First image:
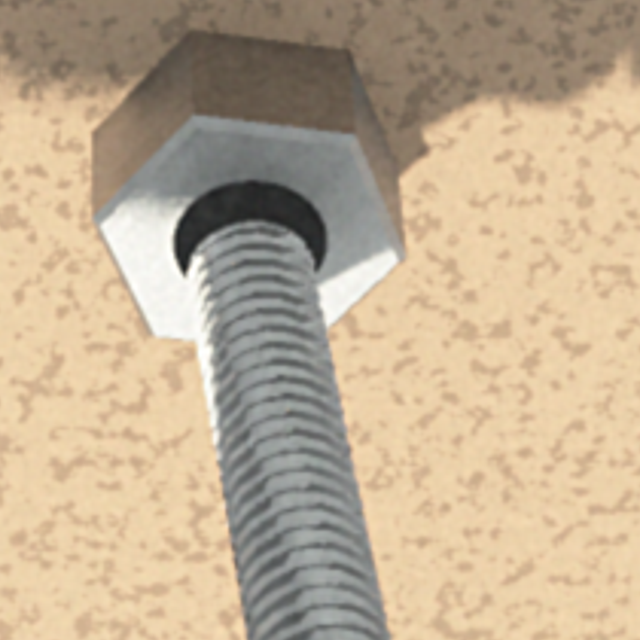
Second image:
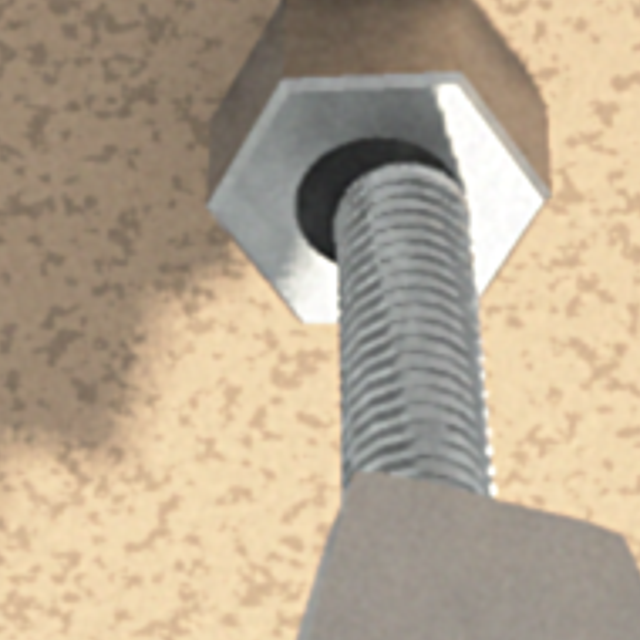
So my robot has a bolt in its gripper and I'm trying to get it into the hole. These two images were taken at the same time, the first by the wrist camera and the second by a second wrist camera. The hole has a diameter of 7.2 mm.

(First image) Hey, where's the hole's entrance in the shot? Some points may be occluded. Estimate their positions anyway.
(250, 243)
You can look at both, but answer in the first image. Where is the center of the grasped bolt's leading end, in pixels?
(249, 269)
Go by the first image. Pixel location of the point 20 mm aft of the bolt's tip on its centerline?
(303, 562)
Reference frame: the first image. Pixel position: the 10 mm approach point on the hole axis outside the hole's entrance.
(256, 384)
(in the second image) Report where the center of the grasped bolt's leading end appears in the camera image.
(404, 219)
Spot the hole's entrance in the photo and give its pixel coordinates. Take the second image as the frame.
(378, 207)
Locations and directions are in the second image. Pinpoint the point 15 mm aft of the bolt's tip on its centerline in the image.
(413, 417)
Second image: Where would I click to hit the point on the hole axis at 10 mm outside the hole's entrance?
(377, 351)
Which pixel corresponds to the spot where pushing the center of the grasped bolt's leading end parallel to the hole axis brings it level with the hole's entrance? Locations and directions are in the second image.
(404, 214)
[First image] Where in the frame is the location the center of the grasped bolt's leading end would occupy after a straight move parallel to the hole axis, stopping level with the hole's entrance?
(249, 263)
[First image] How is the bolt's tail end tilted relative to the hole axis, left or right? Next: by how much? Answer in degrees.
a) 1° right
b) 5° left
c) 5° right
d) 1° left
c
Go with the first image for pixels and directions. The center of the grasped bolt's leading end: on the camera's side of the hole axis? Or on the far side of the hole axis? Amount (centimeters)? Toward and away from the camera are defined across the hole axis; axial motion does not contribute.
far side, 0.1 cm
